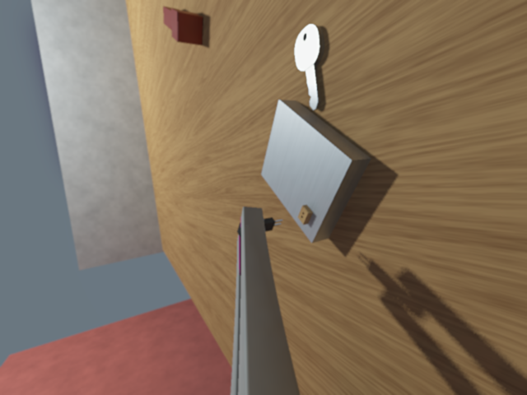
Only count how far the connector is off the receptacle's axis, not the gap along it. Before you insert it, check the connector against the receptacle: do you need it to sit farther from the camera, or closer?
Closer

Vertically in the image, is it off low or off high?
Low

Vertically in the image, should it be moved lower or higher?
Higher

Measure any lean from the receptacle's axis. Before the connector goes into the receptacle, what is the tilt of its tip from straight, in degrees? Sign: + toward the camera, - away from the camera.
-6°
